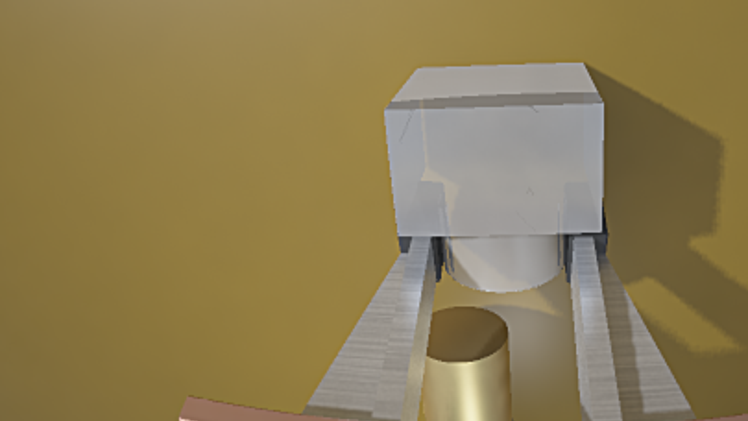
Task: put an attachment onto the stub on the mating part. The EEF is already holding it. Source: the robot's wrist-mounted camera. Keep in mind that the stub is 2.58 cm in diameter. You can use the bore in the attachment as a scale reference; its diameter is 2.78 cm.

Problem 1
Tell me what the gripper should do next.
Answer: Move the attachment 12.8 mm left. Then guide it straight on.

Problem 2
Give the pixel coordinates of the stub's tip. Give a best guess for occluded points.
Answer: (460, 332)

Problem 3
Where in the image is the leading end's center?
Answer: (504, 259)

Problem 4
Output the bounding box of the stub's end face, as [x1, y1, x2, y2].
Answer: [412, 306, 508, 362]

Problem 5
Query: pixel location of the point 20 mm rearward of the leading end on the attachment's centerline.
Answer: (501, 187)

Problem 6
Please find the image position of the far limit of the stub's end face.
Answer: (460, 306)

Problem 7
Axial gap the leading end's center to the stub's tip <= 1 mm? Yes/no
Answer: no

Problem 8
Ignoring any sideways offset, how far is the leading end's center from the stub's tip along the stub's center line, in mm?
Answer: 22.1 mm

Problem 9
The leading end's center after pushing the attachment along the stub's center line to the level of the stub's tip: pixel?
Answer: (507, 328)

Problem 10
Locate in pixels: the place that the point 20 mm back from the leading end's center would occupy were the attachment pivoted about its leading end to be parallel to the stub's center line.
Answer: (501, 187)
